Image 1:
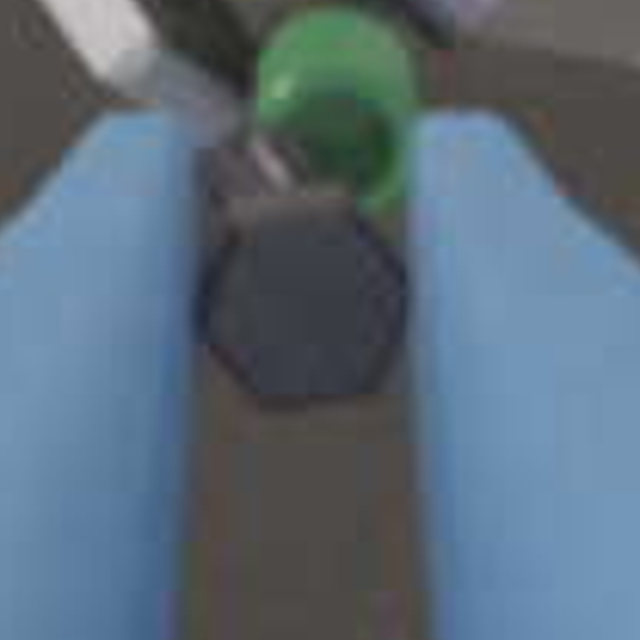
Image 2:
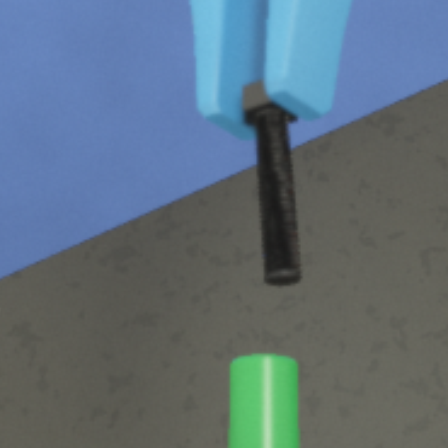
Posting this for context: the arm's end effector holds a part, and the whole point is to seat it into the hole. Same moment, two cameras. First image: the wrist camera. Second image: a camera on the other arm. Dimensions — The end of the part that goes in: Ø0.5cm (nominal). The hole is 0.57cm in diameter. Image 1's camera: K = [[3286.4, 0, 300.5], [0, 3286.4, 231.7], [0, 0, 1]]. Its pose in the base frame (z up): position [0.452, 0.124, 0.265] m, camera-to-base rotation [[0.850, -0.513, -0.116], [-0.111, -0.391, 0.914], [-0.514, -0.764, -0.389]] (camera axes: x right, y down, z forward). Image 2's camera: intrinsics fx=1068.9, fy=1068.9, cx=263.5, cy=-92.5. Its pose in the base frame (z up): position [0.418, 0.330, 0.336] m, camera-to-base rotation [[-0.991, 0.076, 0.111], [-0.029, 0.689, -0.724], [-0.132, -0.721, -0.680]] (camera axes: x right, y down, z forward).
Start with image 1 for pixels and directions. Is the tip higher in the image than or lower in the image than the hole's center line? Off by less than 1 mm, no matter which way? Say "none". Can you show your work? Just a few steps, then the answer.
Tip at (258, 170), hole at (338, 147)
Gap along the axis ≈ 9.1 mm
Pushed straight in, it lands at (261, 132)
Its miss has a component of 14.2 px up in the image
Scale that way ≈ 20.11 px/mm
Offset = 14.2 / 20.11 = 0.7 mm
Final answer: none

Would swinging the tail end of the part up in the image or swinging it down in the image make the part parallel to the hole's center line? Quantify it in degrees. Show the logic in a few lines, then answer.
Tip at (258, 170)
20 mm back along its center line: (292, 268)
If it were straight, that would be at (252, 270)
The difference has a component of 1.5 px up in the image
At about 24.23 px/mm, that's 1.5 / 24.23 = 0.1 mm
Its tail end leans asin(0.1 / 20) = 0° that way
Final answer: 0°
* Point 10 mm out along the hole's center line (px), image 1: (340, 189)
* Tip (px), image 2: (283, 280)
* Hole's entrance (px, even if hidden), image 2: (263, 361)
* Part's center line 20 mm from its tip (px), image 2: (272, 135)
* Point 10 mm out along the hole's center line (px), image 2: (263, 279)
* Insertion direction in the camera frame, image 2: [0.00, 0.83, -0.56]
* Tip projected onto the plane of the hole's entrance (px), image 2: (283, 356)
